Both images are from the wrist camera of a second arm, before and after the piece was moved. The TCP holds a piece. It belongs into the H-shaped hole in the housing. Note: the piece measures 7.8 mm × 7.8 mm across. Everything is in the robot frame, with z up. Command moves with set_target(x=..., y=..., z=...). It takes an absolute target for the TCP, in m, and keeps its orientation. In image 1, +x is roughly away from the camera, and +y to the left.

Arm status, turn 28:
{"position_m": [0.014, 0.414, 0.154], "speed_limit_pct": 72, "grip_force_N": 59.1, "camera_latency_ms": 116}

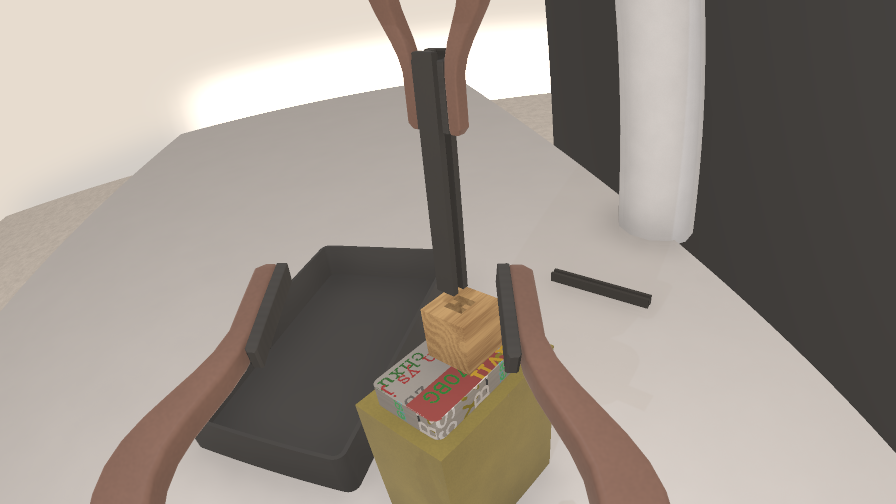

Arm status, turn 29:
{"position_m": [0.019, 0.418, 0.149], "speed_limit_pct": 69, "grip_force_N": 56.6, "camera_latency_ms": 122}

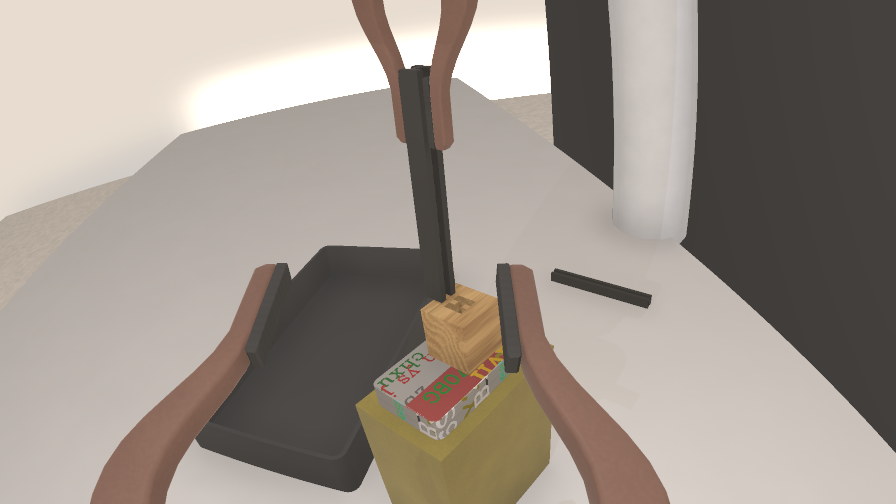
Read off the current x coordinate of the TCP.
0.019 m
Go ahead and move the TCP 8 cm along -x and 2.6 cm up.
set_target(x=-0.061, y=0.418, z=0.175)
